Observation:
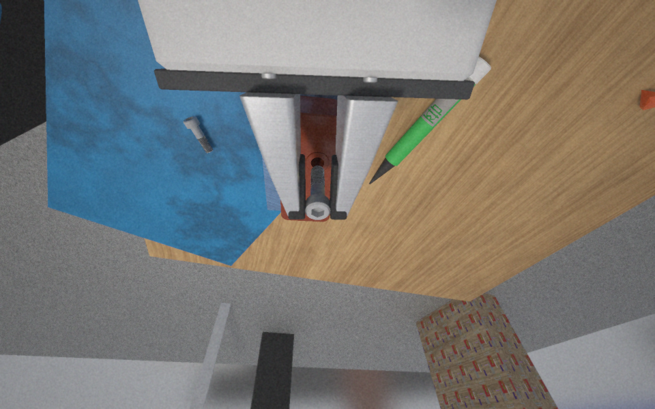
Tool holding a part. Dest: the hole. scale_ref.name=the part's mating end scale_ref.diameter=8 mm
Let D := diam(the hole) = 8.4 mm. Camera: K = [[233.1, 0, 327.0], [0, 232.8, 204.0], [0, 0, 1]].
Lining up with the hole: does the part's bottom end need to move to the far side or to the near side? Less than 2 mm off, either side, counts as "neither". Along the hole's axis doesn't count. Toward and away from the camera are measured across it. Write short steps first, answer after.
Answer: Leading end at (317, 170), hole at (317, 163)
Gap along the axis ≈ 9.0 mm
Pushed straight in, it lands at (317, 162)
Its miss has a component of 0.8 px to the near side
Scale that way ≈ 1.36 px/mm
Offset = 0.8 / 1.36 = 0.6 mm
Answer: neither
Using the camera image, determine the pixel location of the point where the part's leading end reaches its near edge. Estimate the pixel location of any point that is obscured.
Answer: (317, 165)
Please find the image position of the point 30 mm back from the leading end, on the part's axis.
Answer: (317, 206)
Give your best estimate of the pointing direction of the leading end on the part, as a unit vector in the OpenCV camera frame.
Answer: [-0.03, -0.69, 0.72]
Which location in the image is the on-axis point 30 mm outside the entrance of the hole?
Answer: (317, 195)
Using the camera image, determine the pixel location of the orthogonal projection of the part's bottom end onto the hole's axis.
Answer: (317, 171)
